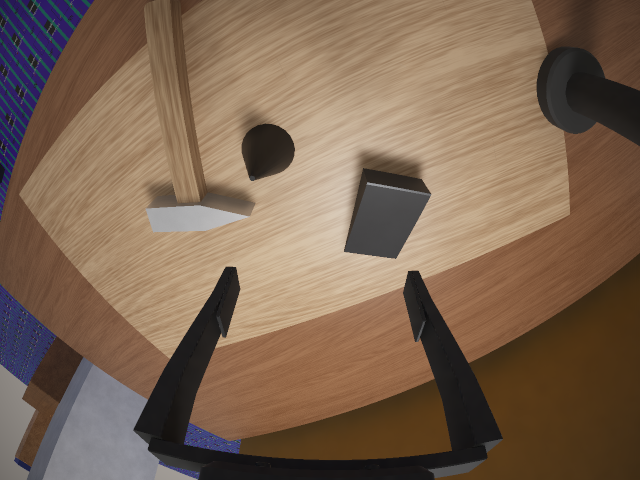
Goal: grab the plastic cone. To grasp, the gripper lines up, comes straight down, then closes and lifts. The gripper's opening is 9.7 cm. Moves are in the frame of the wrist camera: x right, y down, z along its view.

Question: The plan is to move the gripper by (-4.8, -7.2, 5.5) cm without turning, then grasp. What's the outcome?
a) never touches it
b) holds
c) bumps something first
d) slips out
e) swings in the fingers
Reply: b

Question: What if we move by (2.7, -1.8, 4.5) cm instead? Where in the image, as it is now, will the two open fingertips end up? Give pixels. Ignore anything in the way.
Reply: (290, 245) and (423, 248)

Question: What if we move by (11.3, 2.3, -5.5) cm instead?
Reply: (468, 342) and (605, 323)

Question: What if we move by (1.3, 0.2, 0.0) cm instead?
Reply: (260, 281) and (426, 284)

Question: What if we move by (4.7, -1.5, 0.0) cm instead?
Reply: (319, 253) and (477, 256)

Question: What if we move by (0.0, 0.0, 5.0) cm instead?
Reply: (255, 270) and (387, 273)

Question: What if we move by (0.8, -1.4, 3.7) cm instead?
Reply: (262, 251) and (402, 254)

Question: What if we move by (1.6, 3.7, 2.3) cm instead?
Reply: (272, 329) and (416, 330)

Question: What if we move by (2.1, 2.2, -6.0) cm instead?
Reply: (253, 351) and (483, 348)
